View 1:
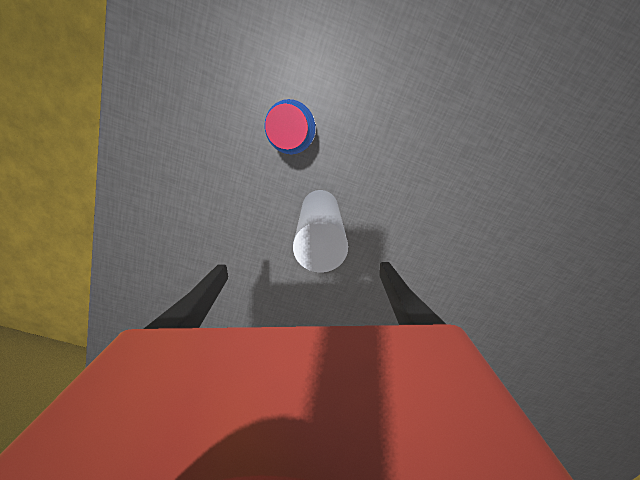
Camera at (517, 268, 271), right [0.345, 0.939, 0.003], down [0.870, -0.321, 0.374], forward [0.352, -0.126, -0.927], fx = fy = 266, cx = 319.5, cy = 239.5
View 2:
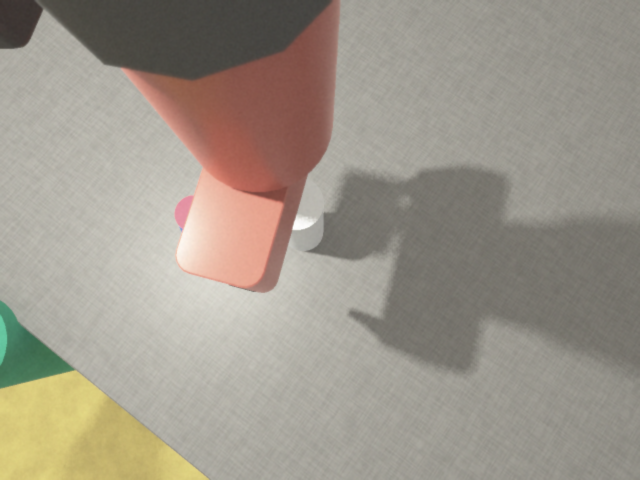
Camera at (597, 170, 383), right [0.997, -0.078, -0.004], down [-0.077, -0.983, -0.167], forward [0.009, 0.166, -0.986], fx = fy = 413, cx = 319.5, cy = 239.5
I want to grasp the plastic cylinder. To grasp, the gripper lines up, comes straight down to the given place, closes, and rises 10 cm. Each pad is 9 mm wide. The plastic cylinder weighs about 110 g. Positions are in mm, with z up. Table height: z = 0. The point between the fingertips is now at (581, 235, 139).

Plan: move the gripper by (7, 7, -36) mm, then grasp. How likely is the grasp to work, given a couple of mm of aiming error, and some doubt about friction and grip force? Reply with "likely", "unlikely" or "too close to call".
too close to call

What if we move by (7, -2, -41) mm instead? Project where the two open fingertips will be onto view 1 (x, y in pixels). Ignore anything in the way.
(248, 253) and (368, 251)

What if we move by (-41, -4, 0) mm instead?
(183, 206) and (351, 203)

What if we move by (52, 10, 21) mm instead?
(275, 361) and (430, 358)
